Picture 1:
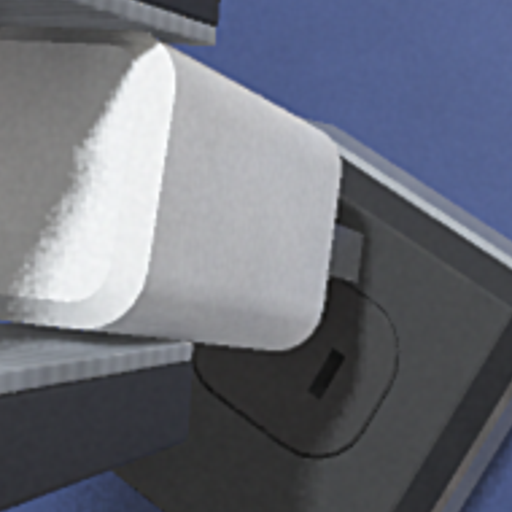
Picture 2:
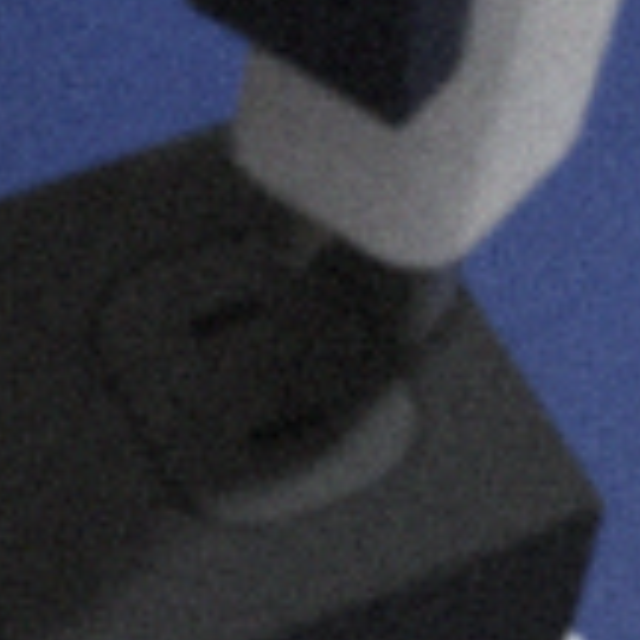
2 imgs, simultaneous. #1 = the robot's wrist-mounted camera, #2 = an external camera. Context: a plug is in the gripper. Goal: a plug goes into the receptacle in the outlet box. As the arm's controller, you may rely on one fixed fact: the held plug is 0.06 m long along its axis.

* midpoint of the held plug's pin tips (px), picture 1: (312, 253)
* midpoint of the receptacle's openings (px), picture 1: (290, 348)
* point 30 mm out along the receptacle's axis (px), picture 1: (169, 371)
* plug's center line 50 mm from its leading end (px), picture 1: (97, 186)
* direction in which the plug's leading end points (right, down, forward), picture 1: [0.25, 0.16, 0.96]
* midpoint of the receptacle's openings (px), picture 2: (254, 372)
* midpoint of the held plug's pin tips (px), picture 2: (366, 288)
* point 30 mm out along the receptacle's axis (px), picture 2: (273, 159)
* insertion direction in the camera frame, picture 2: [-0.03, 0.60, 0.80]
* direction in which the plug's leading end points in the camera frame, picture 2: [-0.12, 0.67, 0.73]
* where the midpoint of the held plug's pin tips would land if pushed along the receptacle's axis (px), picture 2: (365, 292)
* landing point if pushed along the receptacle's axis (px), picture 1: (314, 253)

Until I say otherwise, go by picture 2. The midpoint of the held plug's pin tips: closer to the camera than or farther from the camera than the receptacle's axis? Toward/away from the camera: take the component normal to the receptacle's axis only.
farther

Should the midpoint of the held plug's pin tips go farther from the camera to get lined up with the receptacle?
no

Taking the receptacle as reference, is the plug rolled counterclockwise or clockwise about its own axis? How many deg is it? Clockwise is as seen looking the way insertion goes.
counterclockwise, 27.6 degrees

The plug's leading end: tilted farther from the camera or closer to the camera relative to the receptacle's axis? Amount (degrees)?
closer, 6.4 degrees

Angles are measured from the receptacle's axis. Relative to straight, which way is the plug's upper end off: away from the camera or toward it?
Its upper end is off away from the camera.

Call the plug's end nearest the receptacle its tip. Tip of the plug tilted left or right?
Left

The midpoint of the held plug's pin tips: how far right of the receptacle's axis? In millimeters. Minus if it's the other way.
8.9
